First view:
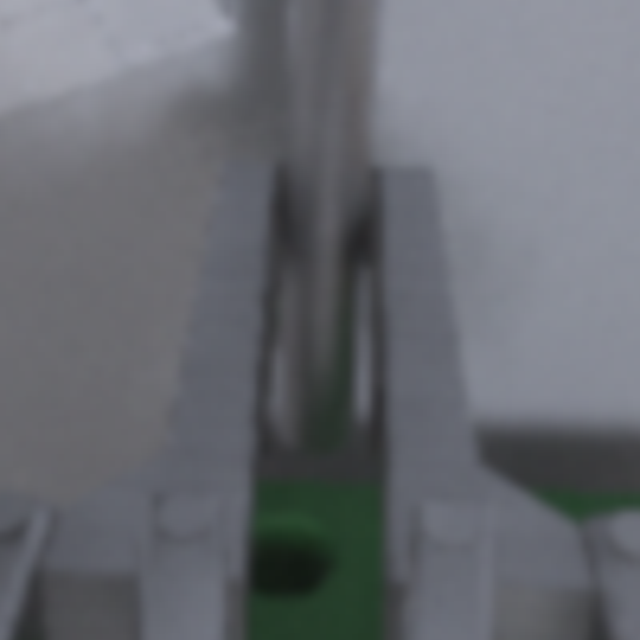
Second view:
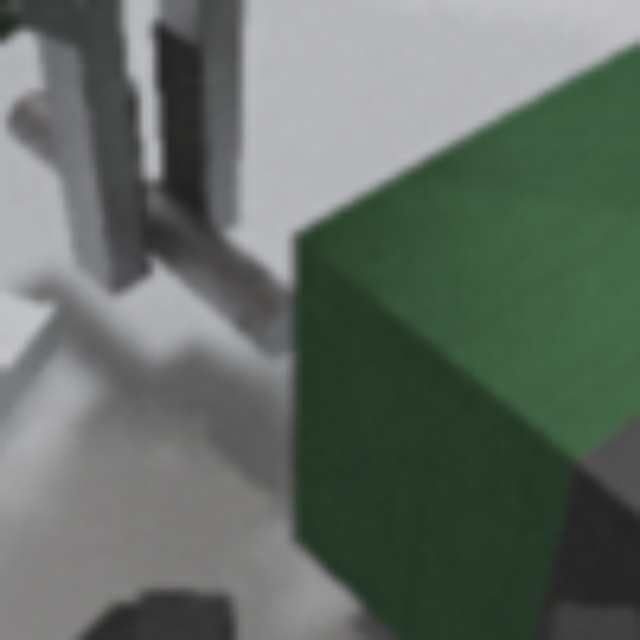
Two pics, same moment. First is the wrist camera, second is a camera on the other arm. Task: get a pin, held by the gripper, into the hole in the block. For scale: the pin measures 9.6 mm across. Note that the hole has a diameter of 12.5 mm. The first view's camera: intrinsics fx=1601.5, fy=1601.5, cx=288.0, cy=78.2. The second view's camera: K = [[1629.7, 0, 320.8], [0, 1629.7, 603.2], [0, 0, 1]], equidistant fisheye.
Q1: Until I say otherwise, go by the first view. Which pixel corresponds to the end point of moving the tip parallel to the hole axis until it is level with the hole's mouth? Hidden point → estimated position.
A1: (312, 547)
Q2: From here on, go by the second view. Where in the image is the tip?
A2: (288, 329)
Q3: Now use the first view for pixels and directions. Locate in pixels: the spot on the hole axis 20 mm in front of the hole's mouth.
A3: (285, 440)
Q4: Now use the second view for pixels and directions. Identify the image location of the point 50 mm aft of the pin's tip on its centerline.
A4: (79, 154)
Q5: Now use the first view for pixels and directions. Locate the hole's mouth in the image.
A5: (283, 555)
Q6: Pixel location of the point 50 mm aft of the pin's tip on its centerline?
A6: (333, 75)
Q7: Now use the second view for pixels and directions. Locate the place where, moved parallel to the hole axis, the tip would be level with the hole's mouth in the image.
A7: (392, 416)
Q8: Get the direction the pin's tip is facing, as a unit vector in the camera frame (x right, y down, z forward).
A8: [0.66, 0.63, -0.41]
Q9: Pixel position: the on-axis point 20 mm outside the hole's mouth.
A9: (272, 338)
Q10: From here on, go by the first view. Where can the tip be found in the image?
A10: (316, 426)
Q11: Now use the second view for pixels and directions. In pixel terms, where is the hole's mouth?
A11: (372, 422)
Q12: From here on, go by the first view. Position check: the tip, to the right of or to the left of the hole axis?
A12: Right
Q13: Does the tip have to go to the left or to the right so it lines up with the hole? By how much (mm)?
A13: Left, 3.7 mm
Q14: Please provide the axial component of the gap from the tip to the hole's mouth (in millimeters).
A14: 20.9 mm
